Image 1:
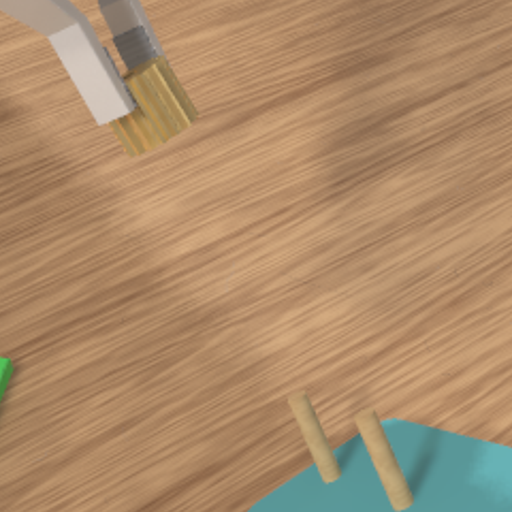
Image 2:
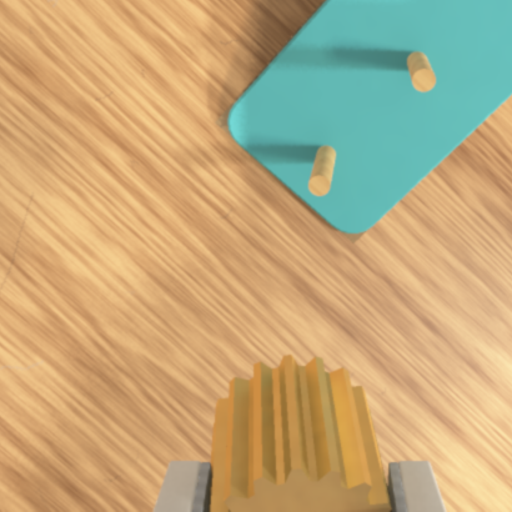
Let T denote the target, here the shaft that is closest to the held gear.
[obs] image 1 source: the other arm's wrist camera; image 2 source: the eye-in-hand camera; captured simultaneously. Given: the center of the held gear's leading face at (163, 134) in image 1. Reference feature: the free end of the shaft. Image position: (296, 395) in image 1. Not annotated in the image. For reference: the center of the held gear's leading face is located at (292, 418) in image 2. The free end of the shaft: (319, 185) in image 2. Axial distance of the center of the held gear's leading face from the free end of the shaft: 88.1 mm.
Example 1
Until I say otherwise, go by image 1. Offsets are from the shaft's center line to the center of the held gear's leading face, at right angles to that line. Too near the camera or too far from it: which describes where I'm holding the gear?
Too near the camera.

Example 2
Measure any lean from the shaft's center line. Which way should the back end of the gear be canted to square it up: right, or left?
It should be canted right.

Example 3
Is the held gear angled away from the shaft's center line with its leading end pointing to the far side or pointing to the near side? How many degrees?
Far side, 8°

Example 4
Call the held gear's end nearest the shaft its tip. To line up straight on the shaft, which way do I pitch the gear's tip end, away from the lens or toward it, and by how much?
Toward the lens, 8°

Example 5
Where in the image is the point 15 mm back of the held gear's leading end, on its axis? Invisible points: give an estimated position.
(136, 91)

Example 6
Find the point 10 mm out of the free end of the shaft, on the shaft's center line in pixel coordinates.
(283, 366)

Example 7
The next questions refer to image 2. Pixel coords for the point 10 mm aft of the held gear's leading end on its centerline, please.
(296, 474)

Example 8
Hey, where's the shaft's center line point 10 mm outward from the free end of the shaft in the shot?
(316, 199)

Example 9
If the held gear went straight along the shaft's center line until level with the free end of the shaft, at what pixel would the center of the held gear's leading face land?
(330, 197)

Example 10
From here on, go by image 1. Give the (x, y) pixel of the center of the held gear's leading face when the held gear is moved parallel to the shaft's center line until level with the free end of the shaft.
(283, 403)
